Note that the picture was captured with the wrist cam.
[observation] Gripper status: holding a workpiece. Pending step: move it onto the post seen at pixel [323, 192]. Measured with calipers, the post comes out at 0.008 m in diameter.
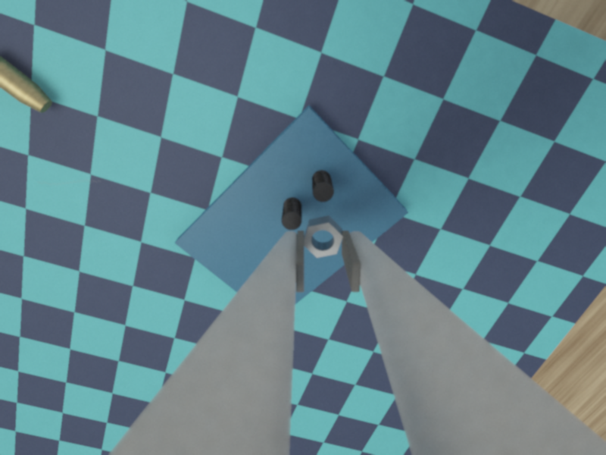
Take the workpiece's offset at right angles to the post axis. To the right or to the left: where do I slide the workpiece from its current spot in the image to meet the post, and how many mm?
To the right, 1.8 mm

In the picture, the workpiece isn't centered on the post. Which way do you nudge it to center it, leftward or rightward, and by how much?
Rightward, 1.8 mm

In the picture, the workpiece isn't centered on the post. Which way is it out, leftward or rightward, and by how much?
Leftward, 1.8 mm

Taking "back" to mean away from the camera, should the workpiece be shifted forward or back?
forward
